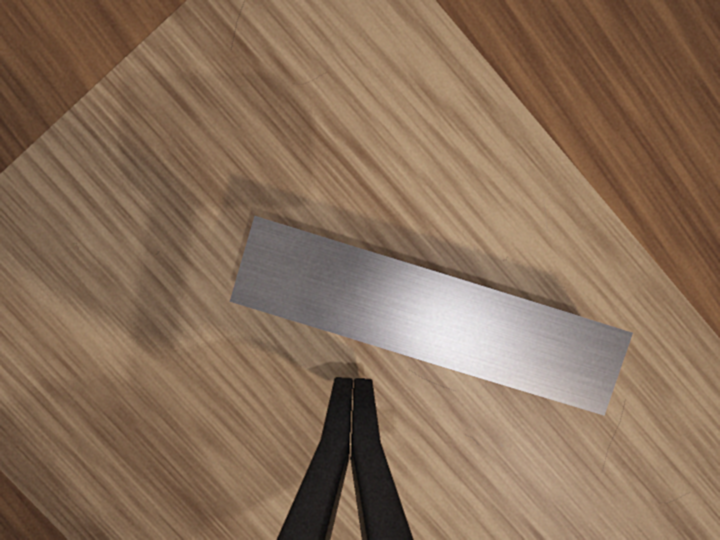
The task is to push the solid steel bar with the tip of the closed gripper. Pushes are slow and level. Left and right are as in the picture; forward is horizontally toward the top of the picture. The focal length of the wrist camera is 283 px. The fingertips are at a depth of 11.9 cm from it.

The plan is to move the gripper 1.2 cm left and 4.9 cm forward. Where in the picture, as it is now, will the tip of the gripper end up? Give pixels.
(325, 271)

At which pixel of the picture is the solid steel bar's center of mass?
(425, 311)

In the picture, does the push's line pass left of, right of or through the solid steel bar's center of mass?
Left of it

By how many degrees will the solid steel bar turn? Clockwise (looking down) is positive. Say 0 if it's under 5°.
19

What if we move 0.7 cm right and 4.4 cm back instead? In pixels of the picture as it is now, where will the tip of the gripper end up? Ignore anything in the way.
(369, 490)

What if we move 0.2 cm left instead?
(349, 388)

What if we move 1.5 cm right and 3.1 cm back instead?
(389, 459)

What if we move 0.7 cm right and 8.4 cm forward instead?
(370, 188)
